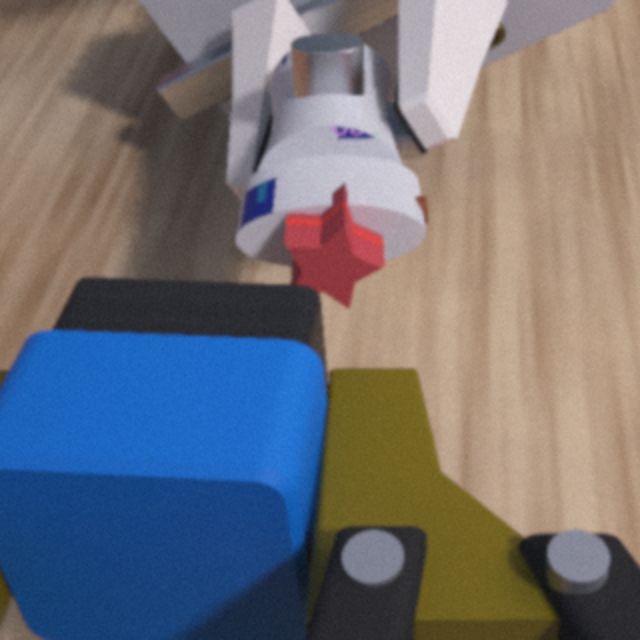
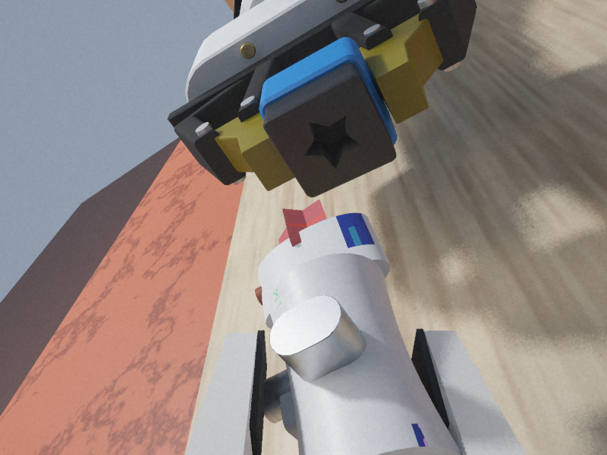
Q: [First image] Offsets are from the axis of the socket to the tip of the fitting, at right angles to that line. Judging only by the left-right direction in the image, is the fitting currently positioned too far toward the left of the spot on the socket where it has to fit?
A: No
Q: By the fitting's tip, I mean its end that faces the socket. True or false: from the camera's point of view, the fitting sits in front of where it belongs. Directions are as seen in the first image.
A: False
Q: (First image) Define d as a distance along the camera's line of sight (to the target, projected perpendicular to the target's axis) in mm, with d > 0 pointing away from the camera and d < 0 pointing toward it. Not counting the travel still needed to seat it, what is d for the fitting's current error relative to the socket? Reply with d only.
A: 1.3
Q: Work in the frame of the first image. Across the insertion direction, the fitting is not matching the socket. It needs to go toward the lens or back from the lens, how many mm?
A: Toward the lens, 1.3 mm.
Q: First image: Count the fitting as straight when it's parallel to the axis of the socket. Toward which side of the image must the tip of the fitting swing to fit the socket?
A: Left
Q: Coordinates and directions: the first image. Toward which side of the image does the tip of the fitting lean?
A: Right
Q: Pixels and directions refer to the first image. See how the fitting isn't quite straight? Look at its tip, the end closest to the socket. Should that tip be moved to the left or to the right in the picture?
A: Left
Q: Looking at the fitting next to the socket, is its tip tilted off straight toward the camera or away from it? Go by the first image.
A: Its tip is tilted off toward the camera.
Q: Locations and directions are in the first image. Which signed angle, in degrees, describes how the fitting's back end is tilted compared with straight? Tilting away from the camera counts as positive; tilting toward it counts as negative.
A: +8°
